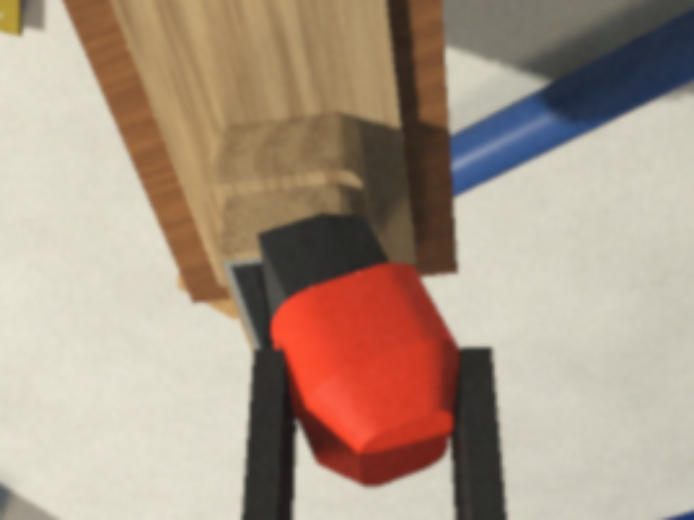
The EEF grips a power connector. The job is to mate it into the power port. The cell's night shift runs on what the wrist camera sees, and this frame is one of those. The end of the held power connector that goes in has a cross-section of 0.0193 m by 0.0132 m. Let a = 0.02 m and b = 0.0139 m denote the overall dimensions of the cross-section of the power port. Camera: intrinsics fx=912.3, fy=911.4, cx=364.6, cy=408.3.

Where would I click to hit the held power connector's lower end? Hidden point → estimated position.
[315, 267]
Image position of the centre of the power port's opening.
[298, 309]
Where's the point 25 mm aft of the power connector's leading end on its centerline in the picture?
[395, 430]
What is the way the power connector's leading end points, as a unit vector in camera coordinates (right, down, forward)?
[-0.38, -0.80, 0.47]
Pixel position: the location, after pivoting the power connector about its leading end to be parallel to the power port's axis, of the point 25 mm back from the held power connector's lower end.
[317, 437]
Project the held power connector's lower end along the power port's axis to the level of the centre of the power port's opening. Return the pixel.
[315, 251]
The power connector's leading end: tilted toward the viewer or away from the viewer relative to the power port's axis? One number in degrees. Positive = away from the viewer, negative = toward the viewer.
-3
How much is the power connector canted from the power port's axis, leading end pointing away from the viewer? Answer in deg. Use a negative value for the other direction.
-3
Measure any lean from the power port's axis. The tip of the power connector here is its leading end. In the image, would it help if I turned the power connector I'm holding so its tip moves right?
Yes
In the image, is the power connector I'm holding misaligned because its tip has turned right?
No
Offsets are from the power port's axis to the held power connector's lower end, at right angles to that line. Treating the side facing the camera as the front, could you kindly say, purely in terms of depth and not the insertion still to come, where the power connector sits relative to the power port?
In front of it
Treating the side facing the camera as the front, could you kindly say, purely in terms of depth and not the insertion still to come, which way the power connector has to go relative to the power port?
Toward the back
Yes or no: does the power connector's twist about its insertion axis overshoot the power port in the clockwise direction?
Yes
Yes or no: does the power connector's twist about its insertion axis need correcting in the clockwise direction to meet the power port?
No
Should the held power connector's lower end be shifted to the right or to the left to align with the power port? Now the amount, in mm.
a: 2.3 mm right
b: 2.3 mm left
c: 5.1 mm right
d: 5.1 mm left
b
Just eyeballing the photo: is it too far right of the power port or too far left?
It's too far right.
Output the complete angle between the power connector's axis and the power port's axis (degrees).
20°
